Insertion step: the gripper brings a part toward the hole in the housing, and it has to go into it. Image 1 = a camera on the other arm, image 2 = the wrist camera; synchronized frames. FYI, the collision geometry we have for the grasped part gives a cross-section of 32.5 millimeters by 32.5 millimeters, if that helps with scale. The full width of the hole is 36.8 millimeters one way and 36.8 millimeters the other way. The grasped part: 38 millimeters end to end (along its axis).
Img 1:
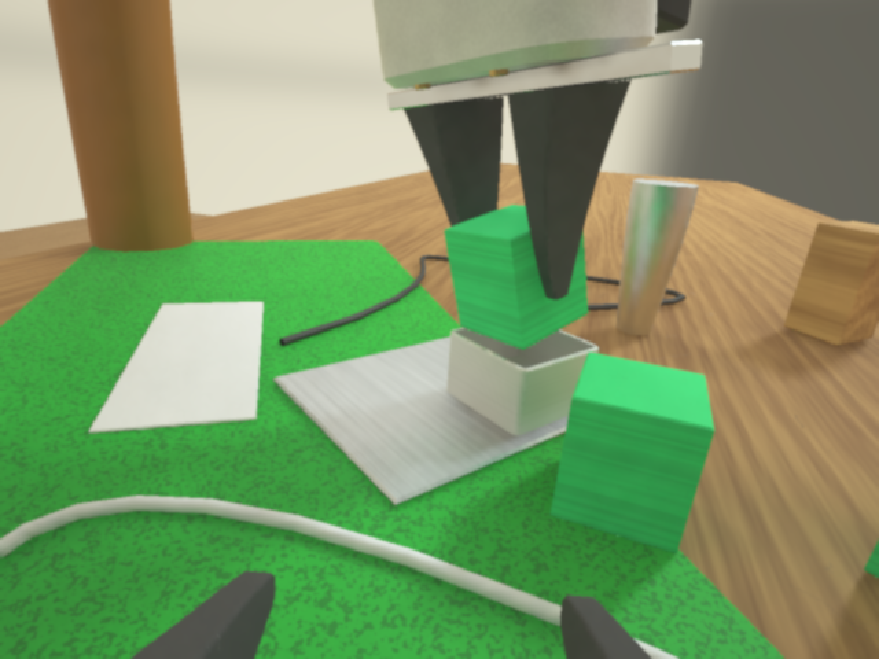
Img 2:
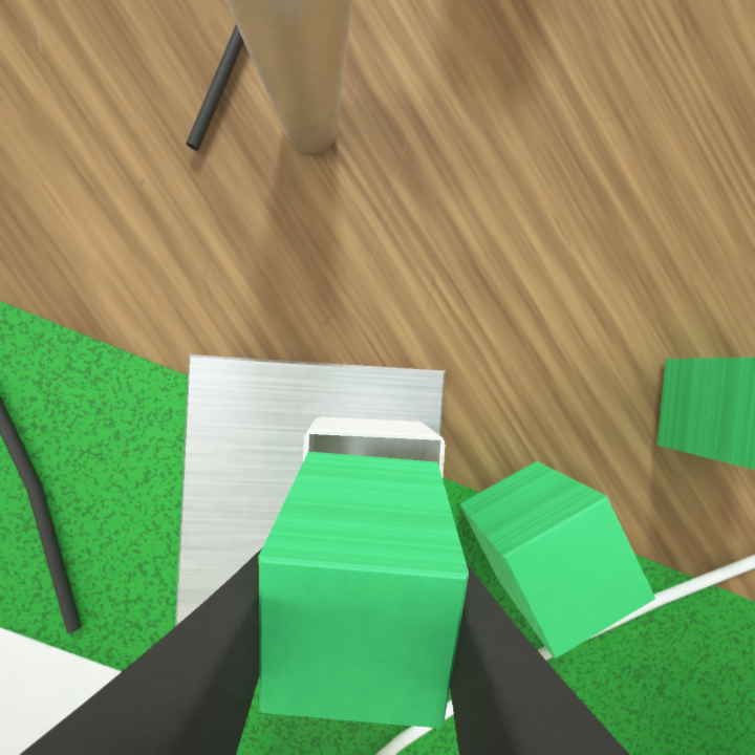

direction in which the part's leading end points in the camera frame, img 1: [0.17, 0.89, 0.43]
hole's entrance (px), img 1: (523, 338)
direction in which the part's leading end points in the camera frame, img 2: [0.03, -0.25, 0.97]
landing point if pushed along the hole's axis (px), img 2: (367, 503)
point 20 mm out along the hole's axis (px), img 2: (378, 535)
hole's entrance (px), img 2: (372, 502)
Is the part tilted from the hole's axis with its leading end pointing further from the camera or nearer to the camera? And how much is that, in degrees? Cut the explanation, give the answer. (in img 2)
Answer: nearer, 11°
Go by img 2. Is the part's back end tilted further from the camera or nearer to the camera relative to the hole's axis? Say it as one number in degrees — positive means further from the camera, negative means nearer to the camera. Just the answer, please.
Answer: 11
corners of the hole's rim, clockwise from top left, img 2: (309, 433), (440, 440), (432, 568), (301, 566)
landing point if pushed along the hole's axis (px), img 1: (520, 337)
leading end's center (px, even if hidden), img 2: (368, 512)
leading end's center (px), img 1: (522, 321)
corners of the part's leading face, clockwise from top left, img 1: (462, 327), (522, 298), (585, 315), (523, 350)
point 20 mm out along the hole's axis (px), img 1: (531, 286)
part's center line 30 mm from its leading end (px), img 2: (360, 610)
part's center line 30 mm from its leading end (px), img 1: (513, 241)
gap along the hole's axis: 6.3 mm
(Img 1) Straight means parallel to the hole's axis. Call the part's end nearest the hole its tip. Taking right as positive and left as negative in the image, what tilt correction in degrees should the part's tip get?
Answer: -13°
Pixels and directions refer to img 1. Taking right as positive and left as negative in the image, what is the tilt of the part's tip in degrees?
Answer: 13°
